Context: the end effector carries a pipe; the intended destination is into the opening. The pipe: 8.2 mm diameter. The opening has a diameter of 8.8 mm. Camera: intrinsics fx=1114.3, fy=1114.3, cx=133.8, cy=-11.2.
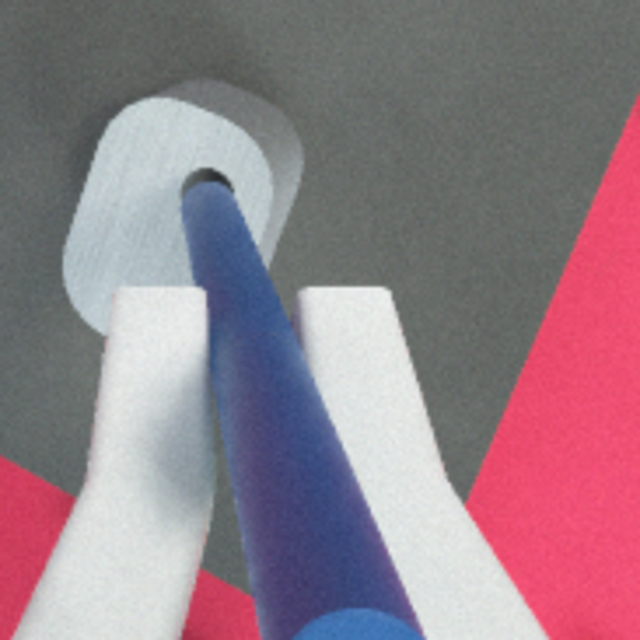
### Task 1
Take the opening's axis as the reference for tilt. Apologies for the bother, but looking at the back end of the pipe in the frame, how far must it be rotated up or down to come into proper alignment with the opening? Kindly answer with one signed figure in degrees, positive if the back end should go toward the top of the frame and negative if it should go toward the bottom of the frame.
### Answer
-2°

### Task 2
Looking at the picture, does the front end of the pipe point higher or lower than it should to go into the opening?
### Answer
lower

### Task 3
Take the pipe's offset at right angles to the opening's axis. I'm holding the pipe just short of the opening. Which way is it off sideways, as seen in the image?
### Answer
Right.

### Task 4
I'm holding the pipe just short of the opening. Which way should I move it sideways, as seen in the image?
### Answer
Left.

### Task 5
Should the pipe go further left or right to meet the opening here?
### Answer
left

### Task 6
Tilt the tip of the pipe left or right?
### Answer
Right

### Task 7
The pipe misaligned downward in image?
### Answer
No
